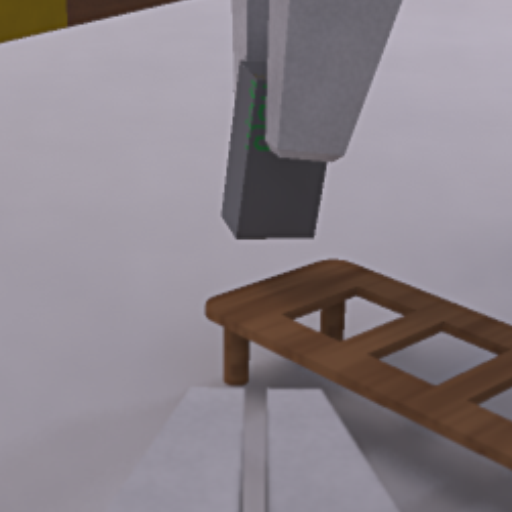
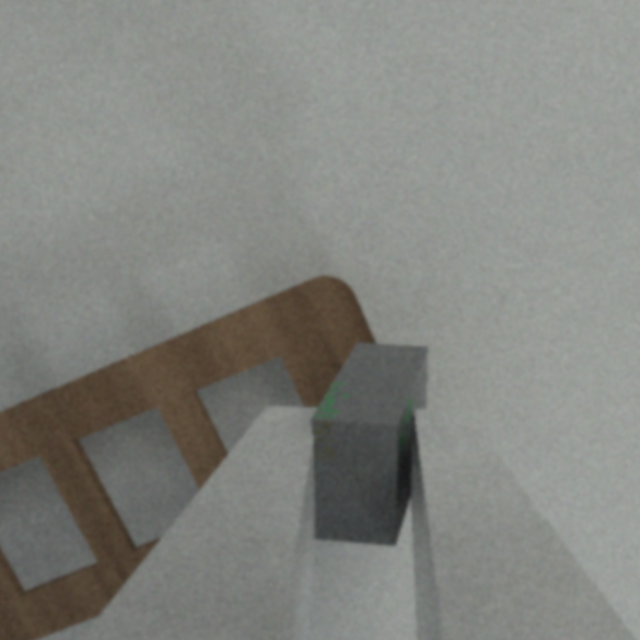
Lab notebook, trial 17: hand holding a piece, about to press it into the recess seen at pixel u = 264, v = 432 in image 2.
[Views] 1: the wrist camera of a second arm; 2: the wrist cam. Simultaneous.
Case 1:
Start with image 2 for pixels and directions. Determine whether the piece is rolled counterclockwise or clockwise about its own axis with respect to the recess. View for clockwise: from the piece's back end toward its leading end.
clockwise
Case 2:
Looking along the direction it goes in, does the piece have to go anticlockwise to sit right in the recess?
Yes
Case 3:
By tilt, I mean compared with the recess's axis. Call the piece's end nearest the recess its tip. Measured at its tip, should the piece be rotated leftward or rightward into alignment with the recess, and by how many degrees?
Leftward, 5°
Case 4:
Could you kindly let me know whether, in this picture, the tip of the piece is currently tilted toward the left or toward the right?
The tip is tilted toward the right.
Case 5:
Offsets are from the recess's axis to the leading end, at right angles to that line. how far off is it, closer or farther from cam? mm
closer, 15.0 mm
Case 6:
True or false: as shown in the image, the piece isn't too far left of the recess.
True
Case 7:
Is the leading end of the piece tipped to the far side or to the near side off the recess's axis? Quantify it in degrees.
7 degrees to the near side
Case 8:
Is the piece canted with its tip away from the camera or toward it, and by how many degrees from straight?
Tip toward the camera, 7°
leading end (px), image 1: (267, 227)
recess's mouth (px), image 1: (349, 312)
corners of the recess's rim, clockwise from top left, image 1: (280, 314), (357, 286), (416, 310), (340, 341)
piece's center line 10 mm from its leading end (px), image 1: (274, 177)
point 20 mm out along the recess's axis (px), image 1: (356, 206)
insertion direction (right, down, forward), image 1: [-0.03, 0.87, 0.49]
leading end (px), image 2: (391, 396)
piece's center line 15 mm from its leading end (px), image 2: (374, 436)
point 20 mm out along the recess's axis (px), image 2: (242, 477)
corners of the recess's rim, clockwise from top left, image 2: (193, 391), (280, 355), (334, 472), (249, 506)
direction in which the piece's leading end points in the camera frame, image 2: [0.15, -0.37, 0.92]
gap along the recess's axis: 10.1 mm
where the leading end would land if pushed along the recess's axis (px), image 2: (394, 378)
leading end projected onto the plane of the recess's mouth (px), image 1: (266, 277)
